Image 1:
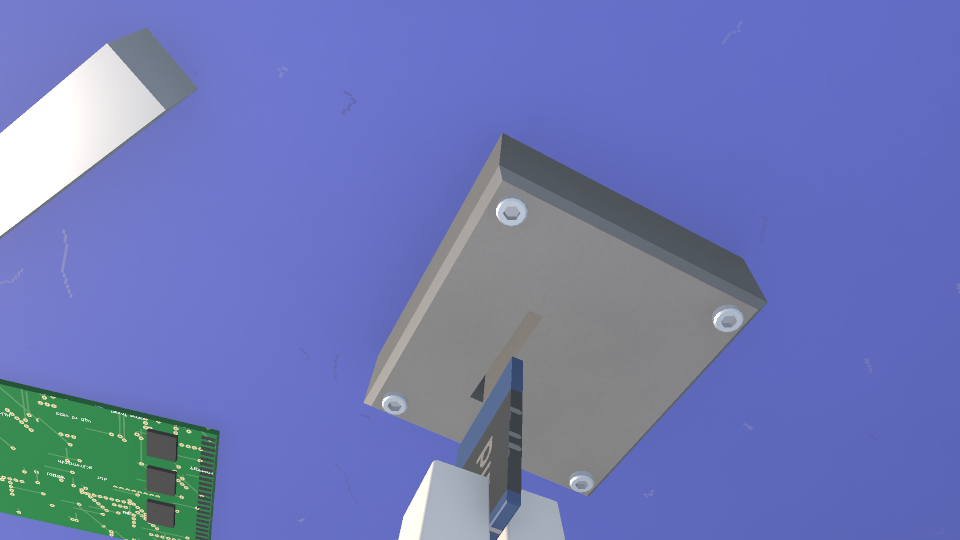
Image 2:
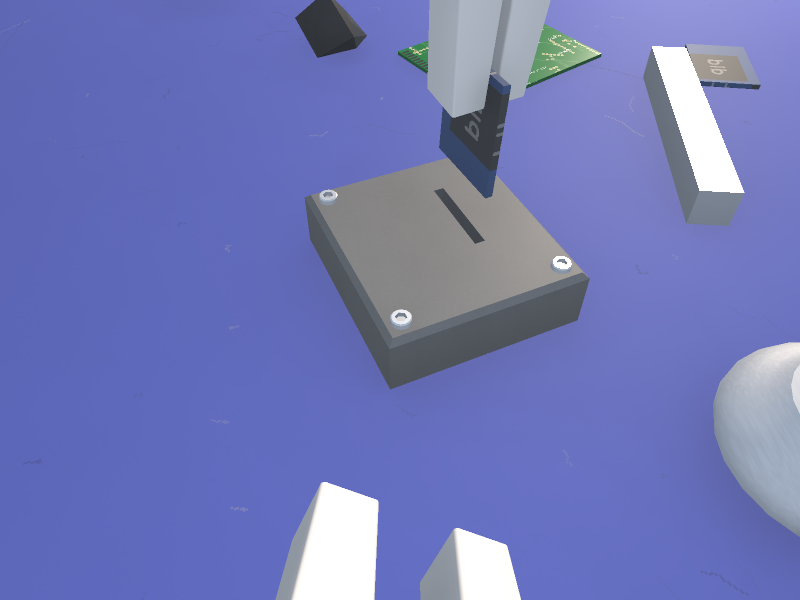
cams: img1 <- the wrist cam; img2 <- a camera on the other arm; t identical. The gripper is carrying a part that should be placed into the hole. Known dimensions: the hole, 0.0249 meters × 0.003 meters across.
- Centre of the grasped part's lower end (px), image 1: (489, 405)
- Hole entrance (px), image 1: (505, 358)
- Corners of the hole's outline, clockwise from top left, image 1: (529, 310), (543, 316), (483, 402), (469, 397)
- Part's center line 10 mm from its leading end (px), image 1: (485, 444)
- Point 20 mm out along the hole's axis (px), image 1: (501, 431)
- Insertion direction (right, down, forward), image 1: [0.06, -0.51, 0.86]
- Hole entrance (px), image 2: (458, 214)
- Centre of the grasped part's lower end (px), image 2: (464, 171)
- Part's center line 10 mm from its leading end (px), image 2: (468, 140)
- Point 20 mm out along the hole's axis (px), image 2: (463, 154)
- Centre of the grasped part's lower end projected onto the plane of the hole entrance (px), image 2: (461, 209)
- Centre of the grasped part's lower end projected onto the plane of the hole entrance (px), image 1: (492, 361)
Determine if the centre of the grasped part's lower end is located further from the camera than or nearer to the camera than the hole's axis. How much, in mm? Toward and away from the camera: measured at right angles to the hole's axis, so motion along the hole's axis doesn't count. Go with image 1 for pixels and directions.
Further, 0.8 mm
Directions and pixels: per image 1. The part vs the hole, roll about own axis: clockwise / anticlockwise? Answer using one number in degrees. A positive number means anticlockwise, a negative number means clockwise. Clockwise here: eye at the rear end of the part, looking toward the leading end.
+3
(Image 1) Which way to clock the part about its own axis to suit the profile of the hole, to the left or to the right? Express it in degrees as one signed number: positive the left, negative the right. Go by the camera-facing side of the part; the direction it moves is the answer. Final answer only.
-3
